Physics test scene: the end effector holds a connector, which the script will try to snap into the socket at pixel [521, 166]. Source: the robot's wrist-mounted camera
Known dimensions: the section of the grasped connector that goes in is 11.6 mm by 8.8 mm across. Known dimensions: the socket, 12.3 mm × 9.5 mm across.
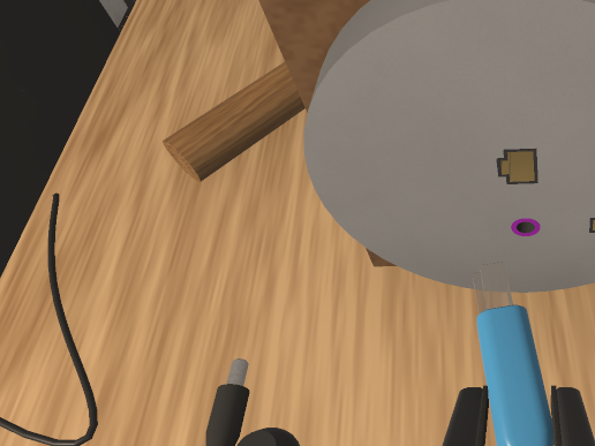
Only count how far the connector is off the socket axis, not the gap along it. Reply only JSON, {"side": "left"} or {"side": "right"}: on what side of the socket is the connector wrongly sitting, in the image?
{"side": "left"}
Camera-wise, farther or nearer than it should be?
Farther
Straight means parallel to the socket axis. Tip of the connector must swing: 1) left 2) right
2
